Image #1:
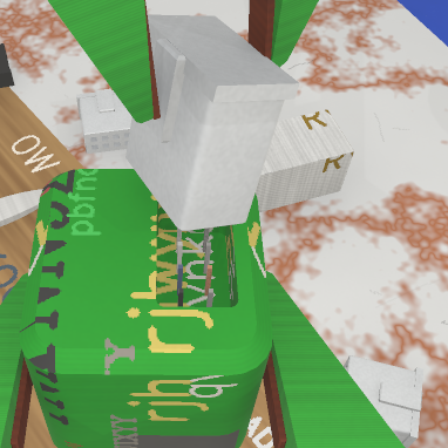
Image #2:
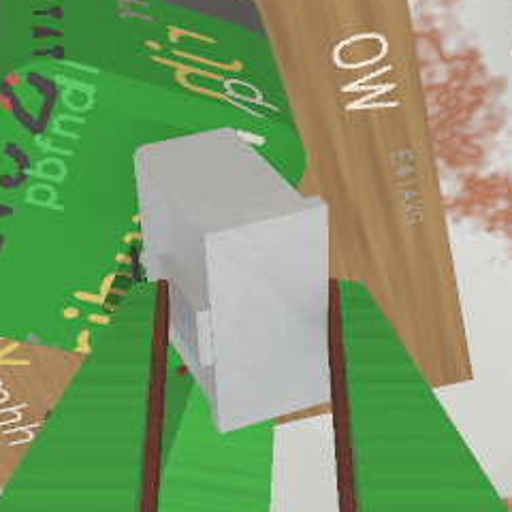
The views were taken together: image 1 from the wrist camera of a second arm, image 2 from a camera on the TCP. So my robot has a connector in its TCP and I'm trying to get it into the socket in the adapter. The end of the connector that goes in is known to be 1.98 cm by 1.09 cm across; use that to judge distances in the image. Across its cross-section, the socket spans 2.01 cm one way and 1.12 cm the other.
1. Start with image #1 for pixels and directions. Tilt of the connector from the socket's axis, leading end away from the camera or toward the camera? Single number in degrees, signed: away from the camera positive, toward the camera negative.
-15
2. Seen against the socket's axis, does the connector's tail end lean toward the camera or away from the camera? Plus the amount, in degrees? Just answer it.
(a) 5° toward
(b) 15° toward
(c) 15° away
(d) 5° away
c
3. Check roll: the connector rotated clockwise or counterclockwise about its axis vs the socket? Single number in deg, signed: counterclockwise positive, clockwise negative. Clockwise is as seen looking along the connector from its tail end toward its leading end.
24
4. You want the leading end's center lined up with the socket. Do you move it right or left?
Right
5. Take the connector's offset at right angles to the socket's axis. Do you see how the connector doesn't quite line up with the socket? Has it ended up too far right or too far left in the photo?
It's ended up too far left.
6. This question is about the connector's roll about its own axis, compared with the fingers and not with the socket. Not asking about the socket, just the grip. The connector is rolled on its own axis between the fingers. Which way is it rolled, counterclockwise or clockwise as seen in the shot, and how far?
Counterclockwise, 3°
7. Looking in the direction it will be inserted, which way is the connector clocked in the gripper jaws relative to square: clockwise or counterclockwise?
Counterclockwise
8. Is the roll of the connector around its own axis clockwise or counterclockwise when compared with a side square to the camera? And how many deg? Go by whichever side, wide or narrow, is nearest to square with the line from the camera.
Counterclockwise, 33°
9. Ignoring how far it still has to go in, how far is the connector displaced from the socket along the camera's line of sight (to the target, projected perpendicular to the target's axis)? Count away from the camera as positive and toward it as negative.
+7.7 mm
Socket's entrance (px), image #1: x=195, y=248
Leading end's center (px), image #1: x=183, y=188
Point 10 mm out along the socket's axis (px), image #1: x=199, y=201
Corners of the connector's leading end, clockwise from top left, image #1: x=123, y=156, x=186, y=151, x=248, y=224, x=179, y=233
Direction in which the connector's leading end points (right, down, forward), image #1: [-0.17, 0.75, 0.64]
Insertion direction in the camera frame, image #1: [0.00, 0.58, 0.81]
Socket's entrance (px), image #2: x=176, y=257
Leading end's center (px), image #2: x=191, y=222
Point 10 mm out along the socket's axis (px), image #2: x=185, y=317
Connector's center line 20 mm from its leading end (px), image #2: x=267, y=318
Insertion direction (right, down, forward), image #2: [-0.13, -0.64, 0.75]
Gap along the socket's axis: 4.1 mm
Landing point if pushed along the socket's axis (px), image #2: x=187, y=198
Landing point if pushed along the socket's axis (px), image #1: x=182, y=207
